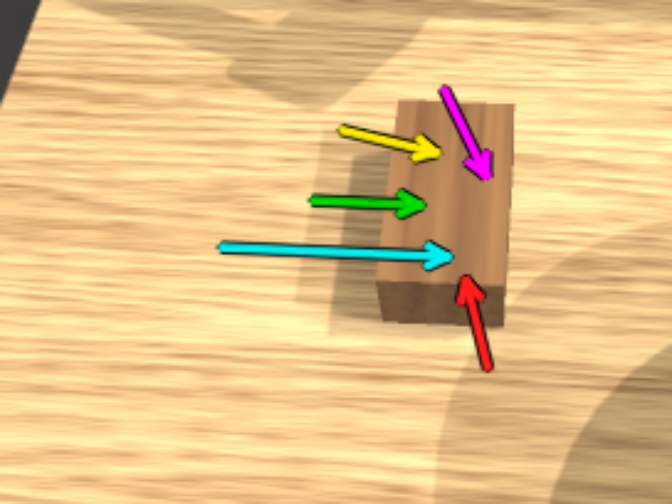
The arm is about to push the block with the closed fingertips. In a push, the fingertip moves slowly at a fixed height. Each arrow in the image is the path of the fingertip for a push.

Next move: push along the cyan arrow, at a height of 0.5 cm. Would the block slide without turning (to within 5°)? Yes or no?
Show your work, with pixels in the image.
The push goes from [222, 247] to [447, 256].
In the image, it goes mostly right.
The center of mass is at [450, 211]. Projected to the push's height, it's at [450, 223].
The push's line passes below the center of mass.
Pushing right, below the center of mass, turns it counterclockwise.
Answer: No
